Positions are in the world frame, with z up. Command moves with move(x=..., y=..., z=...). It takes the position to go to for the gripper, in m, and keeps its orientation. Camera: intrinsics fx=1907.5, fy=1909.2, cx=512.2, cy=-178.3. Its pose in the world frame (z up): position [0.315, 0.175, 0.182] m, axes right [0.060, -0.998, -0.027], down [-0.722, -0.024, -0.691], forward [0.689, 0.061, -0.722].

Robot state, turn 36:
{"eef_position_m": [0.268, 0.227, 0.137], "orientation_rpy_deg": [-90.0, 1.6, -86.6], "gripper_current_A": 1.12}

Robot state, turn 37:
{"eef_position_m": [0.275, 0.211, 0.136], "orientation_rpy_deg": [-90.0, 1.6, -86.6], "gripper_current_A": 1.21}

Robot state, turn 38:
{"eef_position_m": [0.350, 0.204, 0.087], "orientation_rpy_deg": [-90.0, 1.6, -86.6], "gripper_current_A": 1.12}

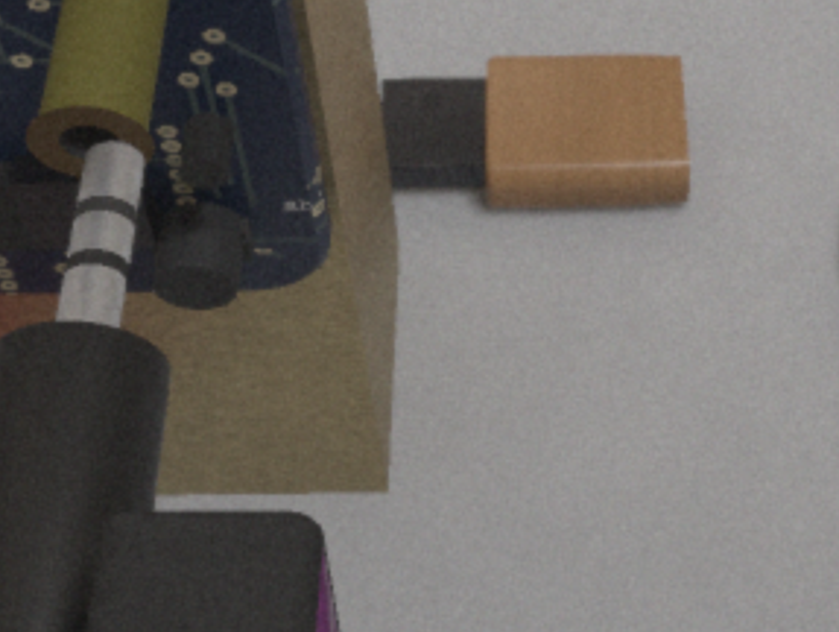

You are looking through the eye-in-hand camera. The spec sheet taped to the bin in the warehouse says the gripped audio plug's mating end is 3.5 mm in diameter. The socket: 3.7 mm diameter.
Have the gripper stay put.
move(x=0.350, y=0.204, z=0.087)
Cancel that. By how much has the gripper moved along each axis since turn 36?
[0.082, -0.023, -0.050]
